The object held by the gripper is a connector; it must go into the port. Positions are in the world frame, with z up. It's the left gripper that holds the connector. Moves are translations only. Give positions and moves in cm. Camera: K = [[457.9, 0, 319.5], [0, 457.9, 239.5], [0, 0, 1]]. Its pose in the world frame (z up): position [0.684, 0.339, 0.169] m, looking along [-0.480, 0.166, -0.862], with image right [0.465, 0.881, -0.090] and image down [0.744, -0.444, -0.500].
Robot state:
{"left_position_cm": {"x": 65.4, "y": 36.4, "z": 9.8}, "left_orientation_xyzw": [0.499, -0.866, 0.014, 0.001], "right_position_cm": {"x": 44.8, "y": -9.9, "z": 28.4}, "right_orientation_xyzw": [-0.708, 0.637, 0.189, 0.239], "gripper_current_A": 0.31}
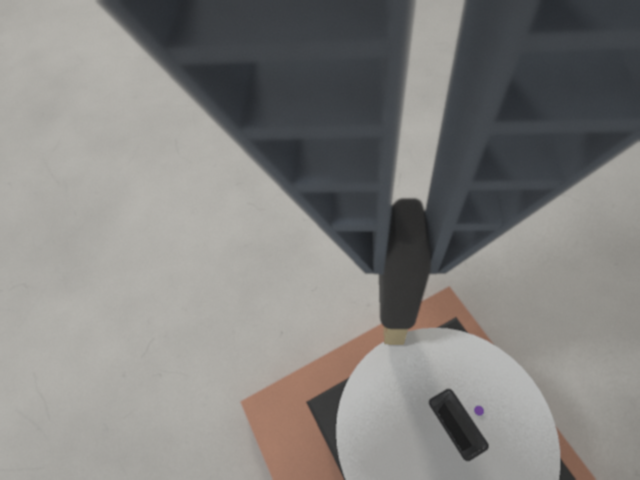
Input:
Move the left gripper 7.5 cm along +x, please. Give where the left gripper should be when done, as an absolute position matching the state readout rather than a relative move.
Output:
{"x": 72.9, "y": 36.4, "z": 9.8}

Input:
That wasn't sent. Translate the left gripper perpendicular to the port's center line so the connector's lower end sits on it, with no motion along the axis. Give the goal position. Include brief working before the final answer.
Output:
Now at {"x": 65.4, "y": 36.4, "z": 9.8}
Move by {"x": 2.5, "y": 0.0, "z": 0.0}
x: 65.4 + 2.5 = 67.9
y: 36.4 + 0.0 = 36.4
z: 9.8 + 0.0 = 9.8
Answer: {"x": 67.9, "y": 36.4, "z": 9.8}
